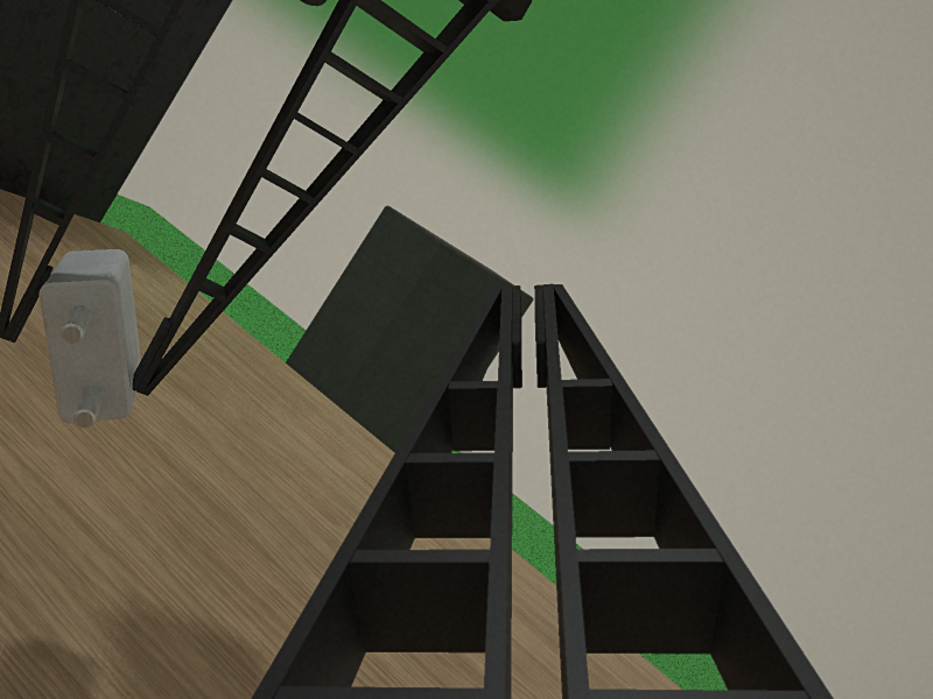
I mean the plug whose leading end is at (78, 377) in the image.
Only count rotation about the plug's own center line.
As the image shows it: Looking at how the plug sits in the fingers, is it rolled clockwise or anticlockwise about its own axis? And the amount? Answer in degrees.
anticlockwise, 31°

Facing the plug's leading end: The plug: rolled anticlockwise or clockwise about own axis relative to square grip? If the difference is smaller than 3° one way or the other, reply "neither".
anticlockwise

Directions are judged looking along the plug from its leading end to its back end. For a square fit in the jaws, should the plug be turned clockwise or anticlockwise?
clockwise

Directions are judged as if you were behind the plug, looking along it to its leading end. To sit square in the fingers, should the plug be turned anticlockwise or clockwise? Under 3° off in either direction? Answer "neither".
anticlockwise
